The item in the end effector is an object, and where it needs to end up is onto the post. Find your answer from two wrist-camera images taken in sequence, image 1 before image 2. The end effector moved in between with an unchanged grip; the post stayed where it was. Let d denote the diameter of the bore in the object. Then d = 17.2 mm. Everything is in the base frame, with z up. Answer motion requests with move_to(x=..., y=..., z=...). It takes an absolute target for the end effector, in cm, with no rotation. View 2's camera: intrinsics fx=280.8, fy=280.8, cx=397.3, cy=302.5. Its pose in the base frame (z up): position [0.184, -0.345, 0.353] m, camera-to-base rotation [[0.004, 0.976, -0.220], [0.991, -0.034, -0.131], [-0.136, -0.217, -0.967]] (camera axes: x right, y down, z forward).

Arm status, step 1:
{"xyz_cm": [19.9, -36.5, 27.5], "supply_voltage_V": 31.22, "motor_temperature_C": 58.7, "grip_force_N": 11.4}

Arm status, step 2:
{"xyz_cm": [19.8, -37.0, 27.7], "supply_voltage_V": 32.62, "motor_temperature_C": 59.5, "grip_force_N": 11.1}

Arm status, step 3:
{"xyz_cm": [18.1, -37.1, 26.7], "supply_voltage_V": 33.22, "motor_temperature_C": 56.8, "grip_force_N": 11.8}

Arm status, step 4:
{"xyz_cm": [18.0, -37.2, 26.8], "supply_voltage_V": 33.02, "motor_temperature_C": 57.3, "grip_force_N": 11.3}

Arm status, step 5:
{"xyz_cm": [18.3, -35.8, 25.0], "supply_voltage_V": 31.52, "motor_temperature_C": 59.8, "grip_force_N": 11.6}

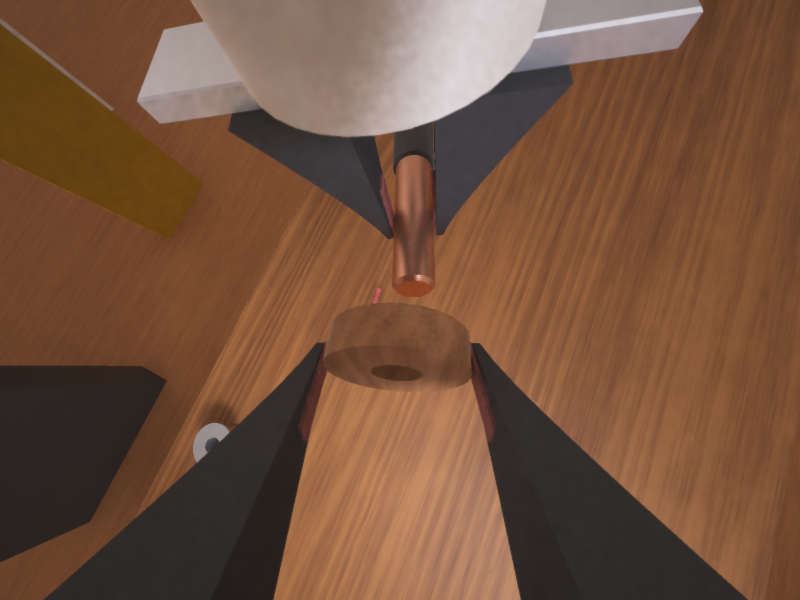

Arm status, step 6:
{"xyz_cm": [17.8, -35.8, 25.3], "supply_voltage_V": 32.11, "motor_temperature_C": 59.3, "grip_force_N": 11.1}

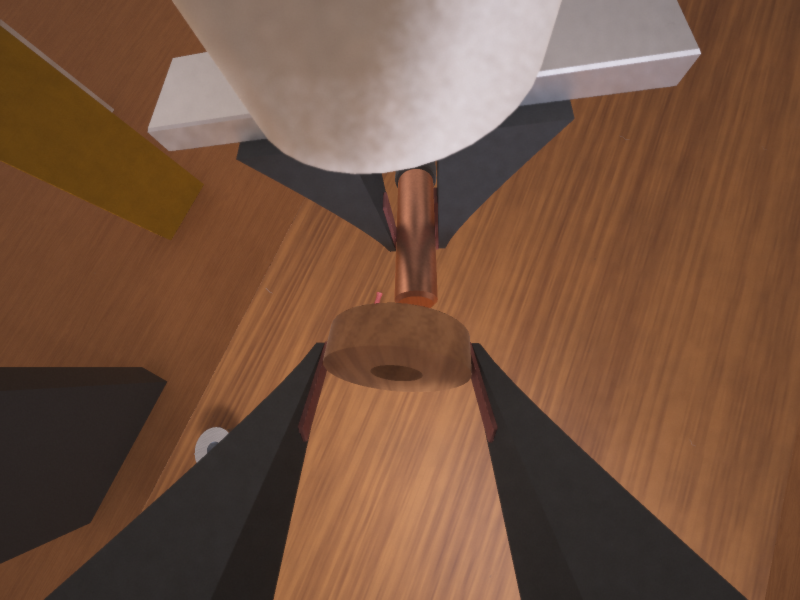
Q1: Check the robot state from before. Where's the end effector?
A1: [17.8, -35.8, 25.3]
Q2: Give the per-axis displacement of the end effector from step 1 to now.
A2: [-2.1, 0.7, -2.2]
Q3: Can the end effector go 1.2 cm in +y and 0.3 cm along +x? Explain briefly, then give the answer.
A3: Now at [17.8, -35.8, 25.3]
Move by [0.3, 1.2, 0.0]
x: 17.8 + 0.3 = 18.1
y: -35.8 + 1.2 = -34.6
z: 25.3 + 0.0 = 25.3
=> move_to(x=18.1, y=-34.6, z=25.3)
